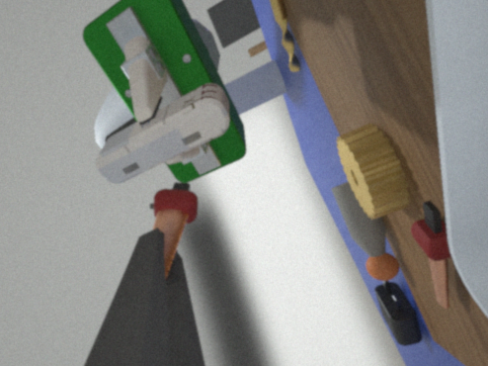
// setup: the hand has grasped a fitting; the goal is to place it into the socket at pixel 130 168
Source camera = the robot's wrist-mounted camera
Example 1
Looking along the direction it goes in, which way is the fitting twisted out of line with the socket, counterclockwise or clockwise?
It's twisted 30.9° clockwise out of line.
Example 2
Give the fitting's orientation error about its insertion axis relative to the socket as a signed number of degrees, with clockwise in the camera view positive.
30.9°
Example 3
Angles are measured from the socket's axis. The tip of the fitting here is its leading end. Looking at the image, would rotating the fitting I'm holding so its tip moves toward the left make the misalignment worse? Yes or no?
No
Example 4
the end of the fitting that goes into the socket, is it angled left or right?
right
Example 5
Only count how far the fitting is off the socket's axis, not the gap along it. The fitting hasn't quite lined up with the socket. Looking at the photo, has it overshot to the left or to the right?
It has overshot to the right.
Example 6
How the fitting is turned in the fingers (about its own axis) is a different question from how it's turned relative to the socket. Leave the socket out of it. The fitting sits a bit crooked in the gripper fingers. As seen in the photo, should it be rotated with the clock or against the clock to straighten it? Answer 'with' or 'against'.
against
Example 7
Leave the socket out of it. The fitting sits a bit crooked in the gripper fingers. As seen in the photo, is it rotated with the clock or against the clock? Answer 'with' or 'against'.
with
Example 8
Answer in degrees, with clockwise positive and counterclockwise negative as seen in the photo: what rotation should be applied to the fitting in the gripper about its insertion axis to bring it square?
-30.8°
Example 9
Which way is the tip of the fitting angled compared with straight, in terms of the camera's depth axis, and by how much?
Away from the camera, 4.3°
